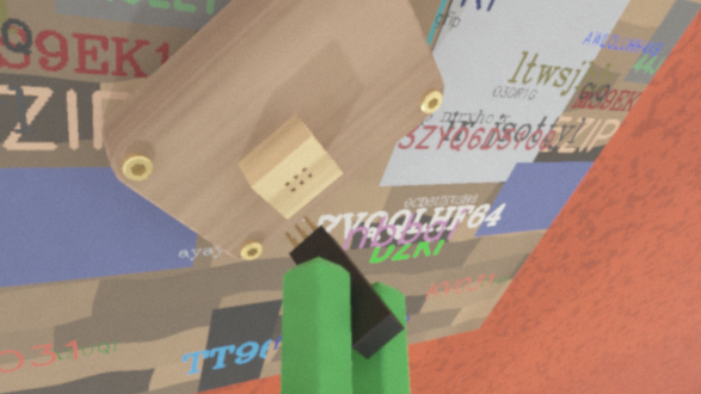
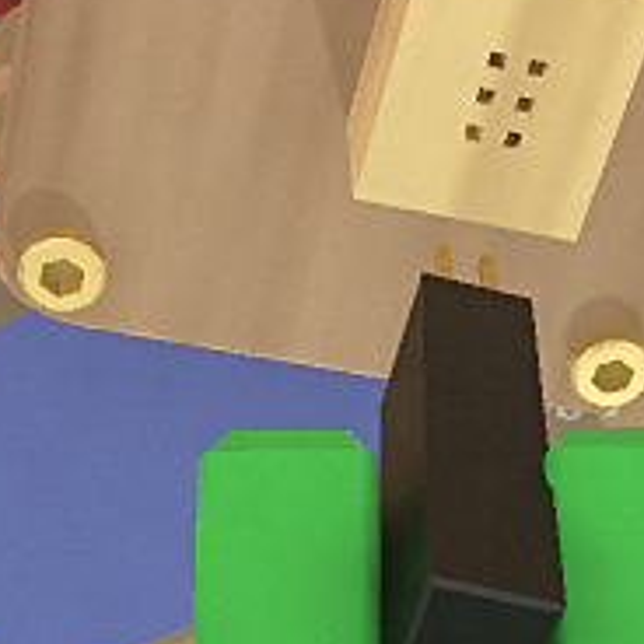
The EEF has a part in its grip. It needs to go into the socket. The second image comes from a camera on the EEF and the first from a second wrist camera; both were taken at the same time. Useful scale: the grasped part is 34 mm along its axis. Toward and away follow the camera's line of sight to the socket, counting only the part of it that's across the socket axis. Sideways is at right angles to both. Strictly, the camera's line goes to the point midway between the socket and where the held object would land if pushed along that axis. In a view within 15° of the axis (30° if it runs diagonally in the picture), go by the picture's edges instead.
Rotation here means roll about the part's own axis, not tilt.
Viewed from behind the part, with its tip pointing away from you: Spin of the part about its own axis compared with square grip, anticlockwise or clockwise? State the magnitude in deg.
16.1° clockwise
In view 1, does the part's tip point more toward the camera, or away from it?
away
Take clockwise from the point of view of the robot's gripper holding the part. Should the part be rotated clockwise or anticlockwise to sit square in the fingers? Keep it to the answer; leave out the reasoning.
anticlockwise
